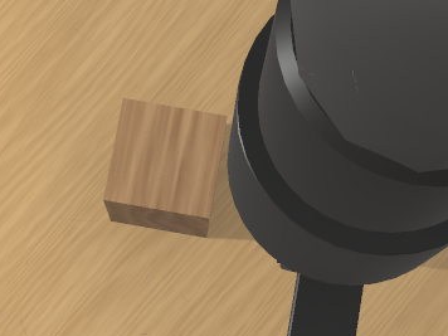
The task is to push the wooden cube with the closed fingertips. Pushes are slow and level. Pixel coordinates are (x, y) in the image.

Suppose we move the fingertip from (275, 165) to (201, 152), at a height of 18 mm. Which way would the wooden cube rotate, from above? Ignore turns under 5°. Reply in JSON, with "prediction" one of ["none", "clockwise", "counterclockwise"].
{"prediction": "counterclockwise"}
